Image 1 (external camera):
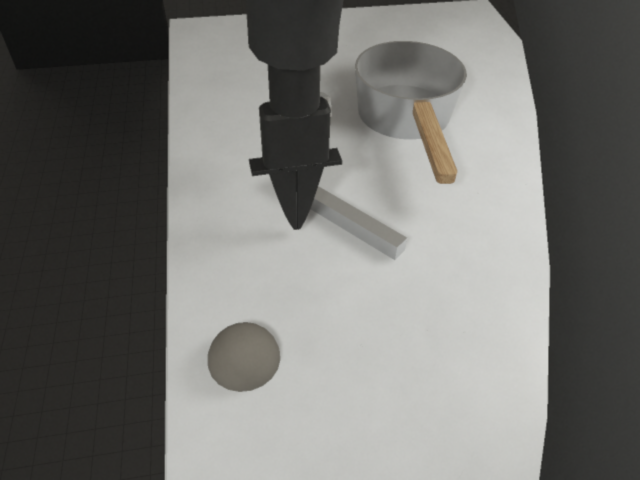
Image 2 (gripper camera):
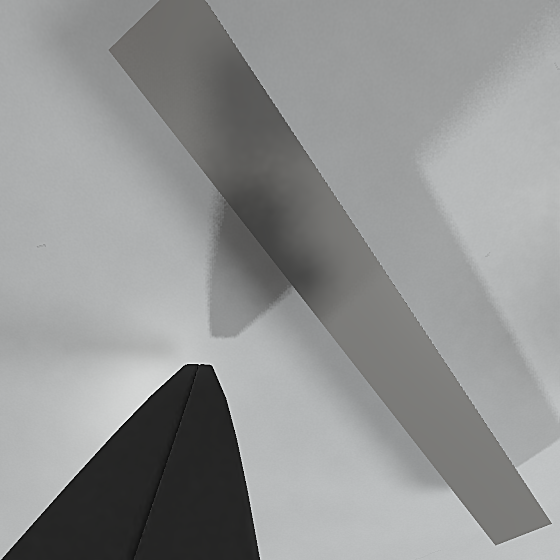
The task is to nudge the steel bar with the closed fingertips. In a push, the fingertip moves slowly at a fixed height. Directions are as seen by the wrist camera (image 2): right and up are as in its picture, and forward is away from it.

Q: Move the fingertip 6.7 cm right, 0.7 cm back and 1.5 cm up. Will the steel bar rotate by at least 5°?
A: No
